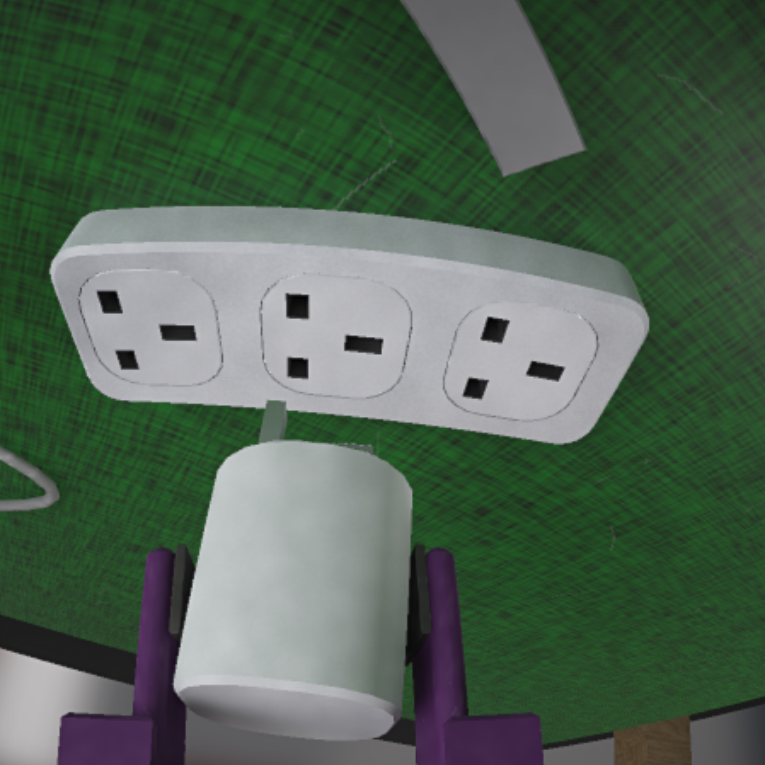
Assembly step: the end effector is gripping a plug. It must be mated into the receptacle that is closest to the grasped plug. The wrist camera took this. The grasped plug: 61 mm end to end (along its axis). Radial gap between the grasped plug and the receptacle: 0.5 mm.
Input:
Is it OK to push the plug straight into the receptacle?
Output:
Yes. It's lined up and straight, so guide it straight in.
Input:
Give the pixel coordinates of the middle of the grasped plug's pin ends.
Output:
[321, 444]
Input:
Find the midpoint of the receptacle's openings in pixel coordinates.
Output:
[334, 341]
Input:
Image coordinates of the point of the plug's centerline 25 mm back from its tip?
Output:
[308, 542]
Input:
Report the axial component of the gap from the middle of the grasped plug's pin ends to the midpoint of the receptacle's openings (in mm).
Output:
34.4
